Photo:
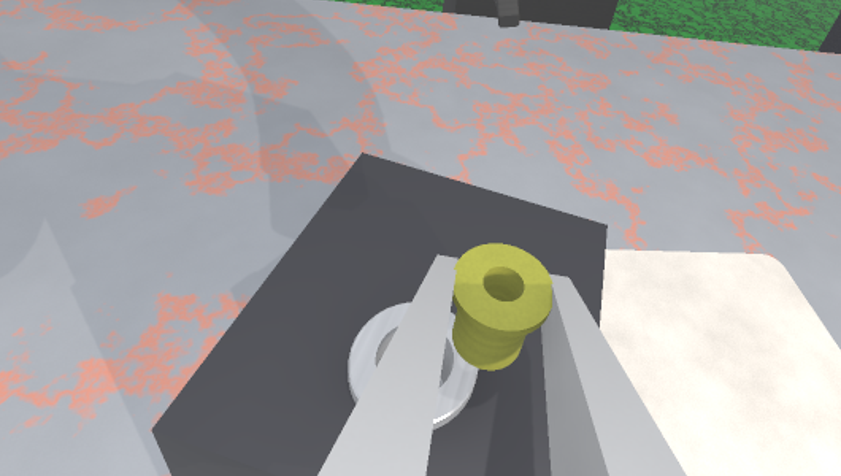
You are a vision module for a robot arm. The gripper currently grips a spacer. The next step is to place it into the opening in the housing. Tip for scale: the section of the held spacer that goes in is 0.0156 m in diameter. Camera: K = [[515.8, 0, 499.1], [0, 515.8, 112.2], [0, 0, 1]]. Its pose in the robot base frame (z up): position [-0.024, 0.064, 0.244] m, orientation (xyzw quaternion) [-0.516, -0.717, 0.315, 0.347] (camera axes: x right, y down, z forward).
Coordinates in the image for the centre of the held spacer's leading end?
x=487, y=335

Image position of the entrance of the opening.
x=415, y=357

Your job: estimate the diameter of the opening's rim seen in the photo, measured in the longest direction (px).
79

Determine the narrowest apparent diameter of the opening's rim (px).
74

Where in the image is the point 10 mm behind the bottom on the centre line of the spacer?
x=496, y=307

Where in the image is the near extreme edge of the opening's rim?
x=404, y=396

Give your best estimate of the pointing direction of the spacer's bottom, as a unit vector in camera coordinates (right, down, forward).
[-0.20, 0.82, 0.54]

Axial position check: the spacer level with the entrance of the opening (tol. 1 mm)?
no

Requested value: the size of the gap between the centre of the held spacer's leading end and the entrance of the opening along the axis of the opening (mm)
8.3

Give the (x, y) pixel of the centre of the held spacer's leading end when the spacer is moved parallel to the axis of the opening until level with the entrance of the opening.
x=481, y=356

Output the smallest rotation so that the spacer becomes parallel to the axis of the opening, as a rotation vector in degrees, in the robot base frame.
[1, 2, 0]

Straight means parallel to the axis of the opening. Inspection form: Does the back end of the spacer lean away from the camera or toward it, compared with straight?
The back end leans 2° away from the camera.

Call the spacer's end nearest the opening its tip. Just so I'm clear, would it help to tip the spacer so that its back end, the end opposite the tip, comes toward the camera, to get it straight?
Yes

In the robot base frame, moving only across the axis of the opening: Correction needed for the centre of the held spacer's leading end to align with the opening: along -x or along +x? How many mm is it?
5.1 mm +x

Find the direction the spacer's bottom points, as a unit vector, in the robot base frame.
[0.03, -0.02, -1.00]

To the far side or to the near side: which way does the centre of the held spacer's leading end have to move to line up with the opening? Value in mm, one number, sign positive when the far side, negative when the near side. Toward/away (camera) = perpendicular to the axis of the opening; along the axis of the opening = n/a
-3.5

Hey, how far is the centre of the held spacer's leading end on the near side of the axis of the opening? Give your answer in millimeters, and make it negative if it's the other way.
-3.5
